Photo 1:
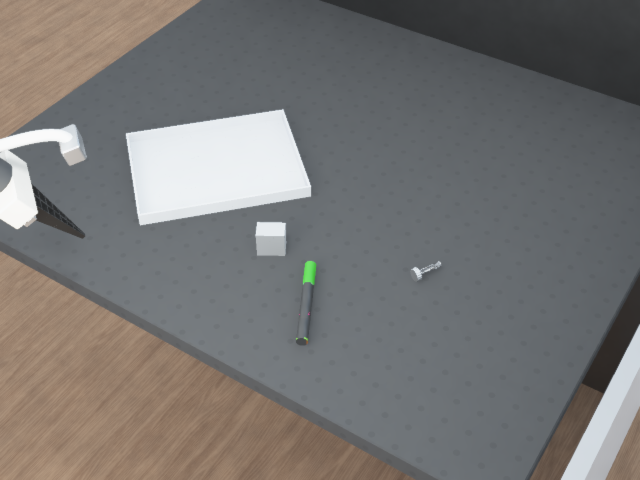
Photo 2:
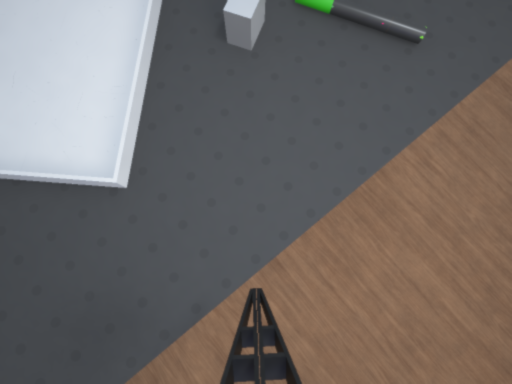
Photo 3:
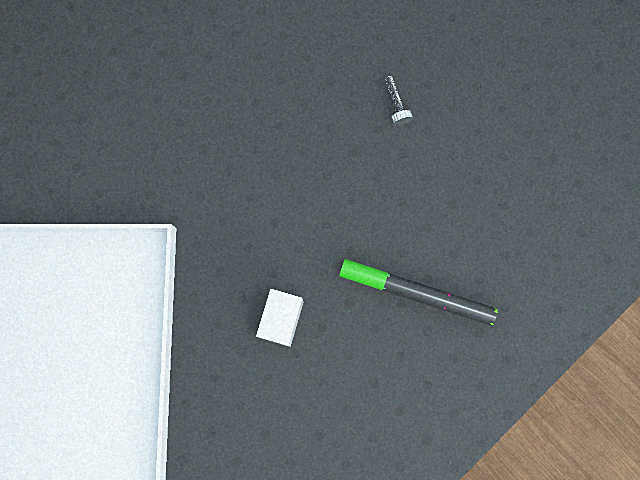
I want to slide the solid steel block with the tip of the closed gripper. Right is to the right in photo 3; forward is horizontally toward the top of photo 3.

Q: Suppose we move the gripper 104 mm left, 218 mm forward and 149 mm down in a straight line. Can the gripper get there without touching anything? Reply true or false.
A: false
